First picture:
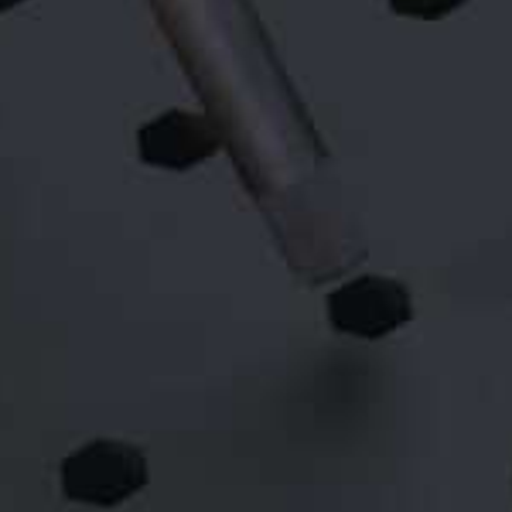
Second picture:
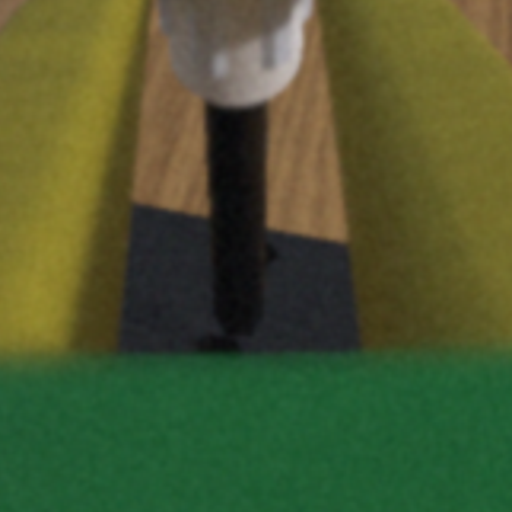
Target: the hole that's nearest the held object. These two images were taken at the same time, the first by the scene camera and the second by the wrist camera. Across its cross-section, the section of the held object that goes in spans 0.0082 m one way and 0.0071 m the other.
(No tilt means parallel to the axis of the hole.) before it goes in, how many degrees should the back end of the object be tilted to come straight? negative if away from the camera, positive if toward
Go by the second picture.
-30°
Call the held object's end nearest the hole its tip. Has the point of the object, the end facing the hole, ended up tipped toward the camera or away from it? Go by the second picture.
Away from it
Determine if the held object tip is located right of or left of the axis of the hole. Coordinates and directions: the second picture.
right
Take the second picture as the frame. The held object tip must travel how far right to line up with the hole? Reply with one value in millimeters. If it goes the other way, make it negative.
-2.9
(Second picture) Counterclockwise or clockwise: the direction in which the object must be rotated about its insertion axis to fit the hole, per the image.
clockwise
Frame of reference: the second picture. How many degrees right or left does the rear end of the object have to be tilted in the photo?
3° right.
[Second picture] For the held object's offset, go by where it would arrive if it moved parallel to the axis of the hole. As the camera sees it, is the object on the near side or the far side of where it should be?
the near side
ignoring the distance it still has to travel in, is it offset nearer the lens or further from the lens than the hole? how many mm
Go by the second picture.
nearer the lens, 0.6 mm
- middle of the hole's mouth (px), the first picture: (369, 306)
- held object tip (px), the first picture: (334, 265)
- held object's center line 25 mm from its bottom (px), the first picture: (213, 28)
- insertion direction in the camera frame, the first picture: [0.01, 0.64, 0.77]
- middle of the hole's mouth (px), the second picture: (217, 349)
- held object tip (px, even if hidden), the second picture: (238, 316)
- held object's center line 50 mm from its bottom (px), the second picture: (236, 170)
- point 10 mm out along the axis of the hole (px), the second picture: (222, 300)
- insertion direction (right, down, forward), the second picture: [-0.07, 0.94, 0.34]
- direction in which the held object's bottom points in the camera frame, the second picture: [0.03, 0.64, 0.77]
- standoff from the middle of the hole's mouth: 7.6 mm
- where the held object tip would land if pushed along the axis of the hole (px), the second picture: (235, 353)
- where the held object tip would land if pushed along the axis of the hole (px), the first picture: (343, 322)
